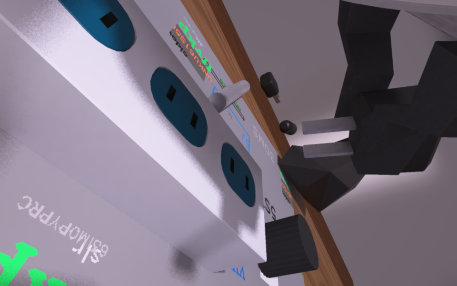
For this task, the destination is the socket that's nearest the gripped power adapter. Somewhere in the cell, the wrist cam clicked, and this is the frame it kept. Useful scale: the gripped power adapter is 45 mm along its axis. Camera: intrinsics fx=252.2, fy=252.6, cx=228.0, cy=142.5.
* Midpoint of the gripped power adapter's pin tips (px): [302, 140]
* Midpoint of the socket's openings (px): [239, 174]
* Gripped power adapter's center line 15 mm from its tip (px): [342, 136]
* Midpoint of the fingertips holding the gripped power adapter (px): [362, 143]
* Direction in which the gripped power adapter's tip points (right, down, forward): [-0.97, 0.09, 0.24]
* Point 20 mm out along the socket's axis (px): [283, 158]

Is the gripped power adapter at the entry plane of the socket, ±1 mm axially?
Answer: No
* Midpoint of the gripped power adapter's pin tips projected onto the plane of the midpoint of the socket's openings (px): [240, 164]

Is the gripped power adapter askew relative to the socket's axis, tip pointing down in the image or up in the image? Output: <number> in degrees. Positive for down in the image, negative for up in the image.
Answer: -16.2

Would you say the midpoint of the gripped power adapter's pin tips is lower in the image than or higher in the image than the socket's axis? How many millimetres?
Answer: 4 mm higher

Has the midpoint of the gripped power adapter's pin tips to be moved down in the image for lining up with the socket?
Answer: Yes

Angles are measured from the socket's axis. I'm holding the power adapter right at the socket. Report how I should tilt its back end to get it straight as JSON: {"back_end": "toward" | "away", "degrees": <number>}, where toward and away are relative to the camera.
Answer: {"back_end": "toward", "degrees": 9.9}

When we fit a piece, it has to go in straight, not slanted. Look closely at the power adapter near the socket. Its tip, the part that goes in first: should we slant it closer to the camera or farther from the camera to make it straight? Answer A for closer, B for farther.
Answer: B

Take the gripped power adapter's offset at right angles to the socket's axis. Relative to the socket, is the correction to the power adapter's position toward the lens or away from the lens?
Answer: Toward the lens
